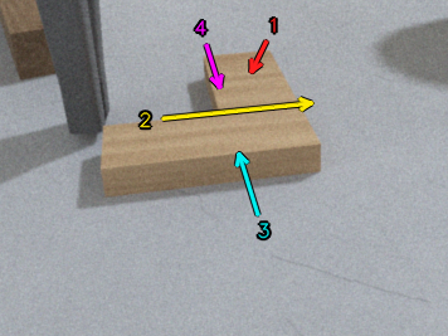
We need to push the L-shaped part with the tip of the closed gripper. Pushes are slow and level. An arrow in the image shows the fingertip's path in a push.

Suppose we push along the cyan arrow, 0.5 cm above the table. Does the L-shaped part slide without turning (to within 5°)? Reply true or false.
true
